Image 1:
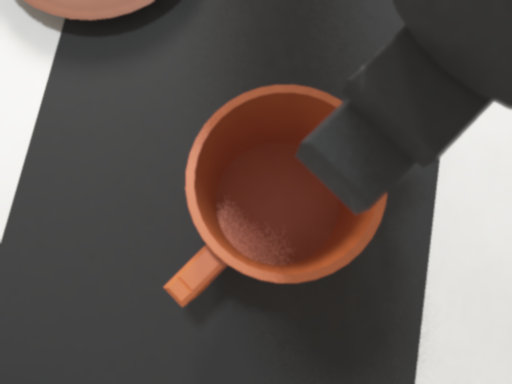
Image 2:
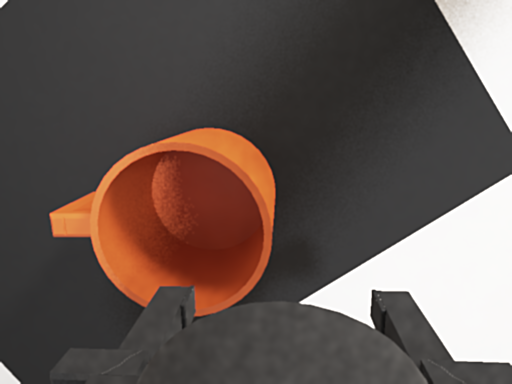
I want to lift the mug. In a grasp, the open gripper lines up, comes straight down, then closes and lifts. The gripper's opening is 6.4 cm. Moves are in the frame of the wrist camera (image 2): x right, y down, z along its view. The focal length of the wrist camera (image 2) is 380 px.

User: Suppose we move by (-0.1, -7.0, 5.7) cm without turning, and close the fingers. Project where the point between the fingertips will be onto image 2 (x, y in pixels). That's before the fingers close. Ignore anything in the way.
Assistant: (272, 132)

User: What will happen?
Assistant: A finger hits the mug on the way in.

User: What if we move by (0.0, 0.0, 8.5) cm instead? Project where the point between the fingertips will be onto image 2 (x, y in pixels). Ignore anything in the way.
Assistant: (271, 259)

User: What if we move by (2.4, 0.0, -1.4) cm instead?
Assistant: (358, 312)
